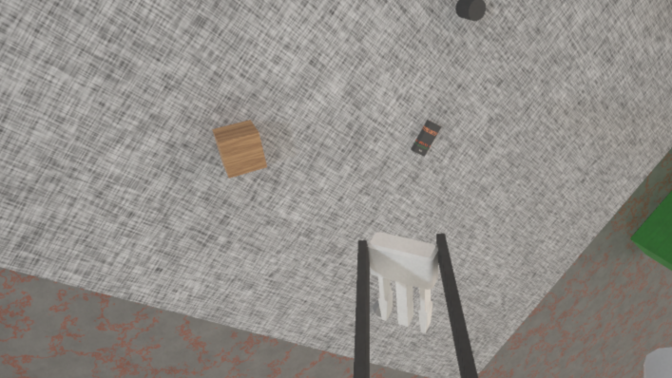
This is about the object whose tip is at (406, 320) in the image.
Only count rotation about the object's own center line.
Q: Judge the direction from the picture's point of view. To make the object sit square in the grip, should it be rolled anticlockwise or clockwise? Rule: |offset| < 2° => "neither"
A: Anticlockwise
